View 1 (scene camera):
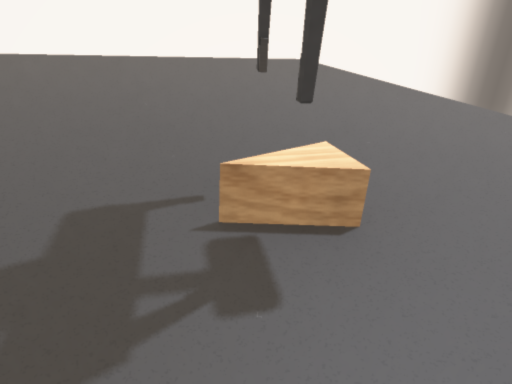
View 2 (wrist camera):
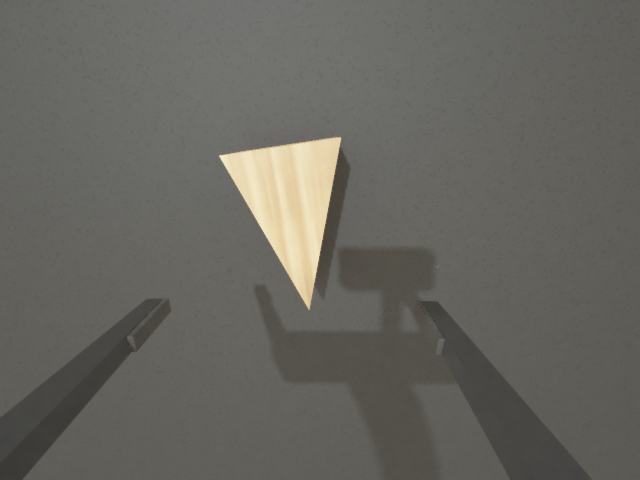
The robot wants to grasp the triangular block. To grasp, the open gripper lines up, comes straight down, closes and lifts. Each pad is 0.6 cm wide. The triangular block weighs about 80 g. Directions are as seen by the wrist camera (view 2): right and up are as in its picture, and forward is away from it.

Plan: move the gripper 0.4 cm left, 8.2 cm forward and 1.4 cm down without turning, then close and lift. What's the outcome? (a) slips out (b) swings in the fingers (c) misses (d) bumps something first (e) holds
c

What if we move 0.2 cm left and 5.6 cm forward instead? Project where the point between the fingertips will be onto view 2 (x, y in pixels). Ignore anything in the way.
(297, 283)

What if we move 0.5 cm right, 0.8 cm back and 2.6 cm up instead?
(303, 239)

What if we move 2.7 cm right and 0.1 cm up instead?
(359, 301)

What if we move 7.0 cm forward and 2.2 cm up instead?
(303, 246)
